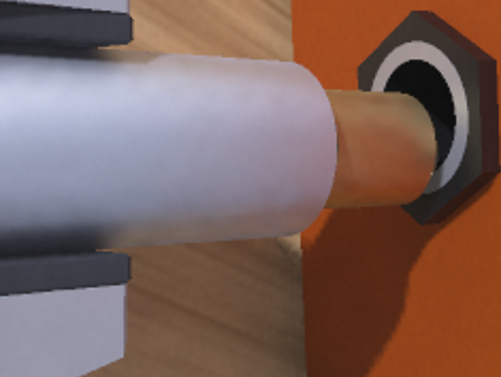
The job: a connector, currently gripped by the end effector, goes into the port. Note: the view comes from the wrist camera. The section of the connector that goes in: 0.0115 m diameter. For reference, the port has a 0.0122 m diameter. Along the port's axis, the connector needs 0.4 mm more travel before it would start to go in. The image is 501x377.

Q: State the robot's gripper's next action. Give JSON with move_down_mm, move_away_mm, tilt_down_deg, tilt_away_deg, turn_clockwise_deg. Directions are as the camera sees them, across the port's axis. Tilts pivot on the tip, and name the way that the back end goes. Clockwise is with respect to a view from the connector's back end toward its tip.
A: {"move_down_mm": -3.2, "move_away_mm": -0.4, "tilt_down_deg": 3, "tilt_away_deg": 1, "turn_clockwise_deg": 0}
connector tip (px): (413, 149)
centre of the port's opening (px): (417, 118)
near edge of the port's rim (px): (456, 116)
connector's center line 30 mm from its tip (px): (90, 148)
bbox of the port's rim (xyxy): [380, 59, 456, 176]
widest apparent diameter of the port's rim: 117 px
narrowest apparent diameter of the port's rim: 76 px
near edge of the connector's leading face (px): (438, 148)
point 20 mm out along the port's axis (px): (221, 124)
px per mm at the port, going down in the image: 9.6
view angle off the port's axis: 53°
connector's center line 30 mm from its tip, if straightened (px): (89, 167)
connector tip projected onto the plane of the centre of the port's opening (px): (416, 148)
